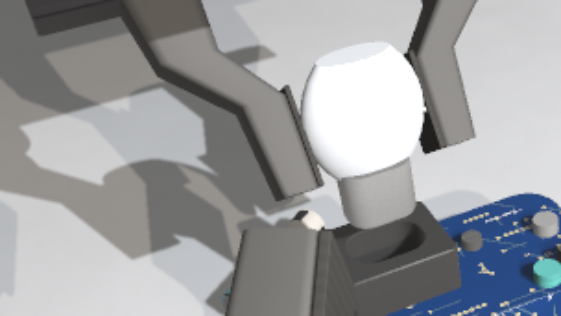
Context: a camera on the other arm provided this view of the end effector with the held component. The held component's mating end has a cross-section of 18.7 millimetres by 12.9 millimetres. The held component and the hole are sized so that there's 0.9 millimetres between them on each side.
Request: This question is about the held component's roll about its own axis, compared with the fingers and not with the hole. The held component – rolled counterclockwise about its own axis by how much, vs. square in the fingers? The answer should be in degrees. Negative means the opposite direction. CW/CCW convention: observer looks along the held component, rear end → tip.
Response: 0
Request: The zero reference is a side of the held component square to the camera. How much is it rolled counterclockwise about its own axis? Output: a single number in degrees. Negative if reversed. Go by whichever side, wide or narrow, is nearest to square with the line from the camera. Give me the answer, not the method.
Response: +16
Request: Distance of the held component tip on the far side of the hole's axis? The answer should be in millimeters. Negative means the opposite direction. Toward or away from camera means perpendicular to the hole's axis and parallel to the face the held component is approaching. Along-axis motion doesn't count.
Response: 0
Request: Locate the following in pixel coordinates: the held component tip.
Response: [380, 210]
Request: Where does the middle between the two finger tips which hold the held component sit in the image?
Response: [376, 169]
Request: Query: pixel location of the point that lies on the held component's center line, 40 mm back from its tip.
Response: [356, 73]
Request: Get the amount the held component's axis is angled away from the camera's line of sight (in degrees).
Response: 55 degrees
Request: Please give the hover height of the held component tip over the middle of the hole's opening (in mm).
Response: 10 mm
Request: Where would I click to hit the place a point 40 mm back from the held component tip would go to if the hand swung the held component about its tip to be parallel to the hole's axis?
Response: [356, 73]
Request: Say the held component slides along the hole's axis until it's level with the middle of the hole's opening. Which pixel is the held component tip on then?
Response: [385, 240]
